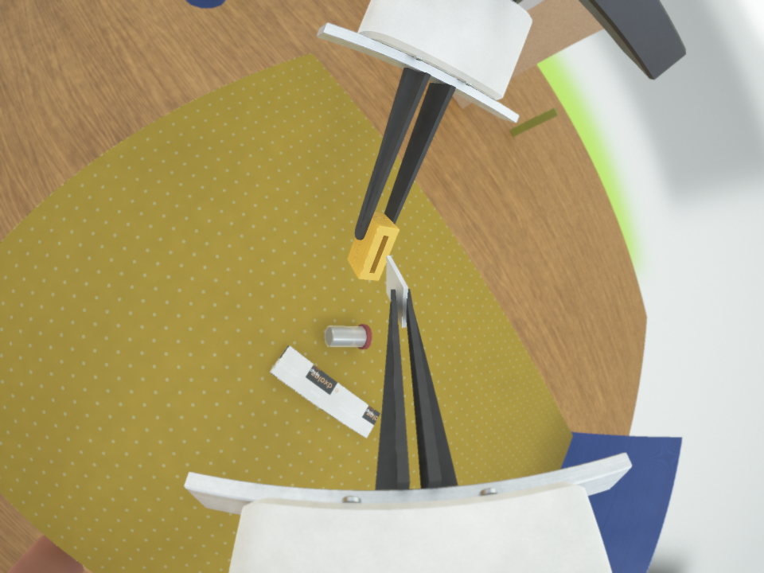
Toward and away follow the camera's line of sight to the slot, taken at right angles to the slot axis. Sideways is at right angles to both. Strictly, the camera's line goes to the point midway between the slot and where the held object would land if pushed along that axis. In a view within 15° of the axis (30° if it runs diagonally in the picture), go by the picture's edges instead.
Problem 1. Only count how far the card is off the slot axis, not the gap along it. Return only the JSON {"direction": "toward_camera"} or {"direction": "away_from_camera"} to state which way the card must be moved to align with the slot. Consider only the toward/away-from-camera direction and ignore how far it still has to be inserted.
{"direction": "toward_camera"}

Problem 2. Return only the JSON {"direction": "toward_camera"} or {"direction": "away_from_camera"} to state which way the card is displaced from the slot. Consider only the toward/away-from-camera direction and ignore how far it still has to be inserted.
{"direction": "away_from_camera"}

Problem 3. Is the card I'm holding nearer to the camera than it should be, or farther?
It's farther than it should be.

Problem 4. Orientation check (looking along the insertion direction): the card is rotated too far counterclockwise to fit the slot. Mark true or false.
True

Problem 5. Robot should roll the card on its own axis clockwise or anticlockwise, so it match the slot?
clockwise

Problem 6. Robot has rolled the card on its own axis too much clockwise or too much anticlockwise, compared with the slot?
anticlockwise

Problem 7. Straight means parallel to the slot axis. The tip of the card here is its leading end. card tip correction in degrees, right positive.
-5

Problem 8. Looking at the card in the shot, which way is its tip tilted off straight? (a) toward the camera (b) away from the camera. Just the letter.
b

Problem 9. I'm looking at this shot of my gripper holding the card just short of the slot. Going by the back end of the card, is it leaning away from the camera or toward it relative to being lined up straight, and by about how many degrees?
Toward the camera, 8°

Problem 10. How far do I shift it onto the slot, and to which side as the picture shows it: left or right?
2 mm to the right

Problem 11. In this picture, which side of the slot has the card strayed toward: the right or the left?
It has strayed toward the left.

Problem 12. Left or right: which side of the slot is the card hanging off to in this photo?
left
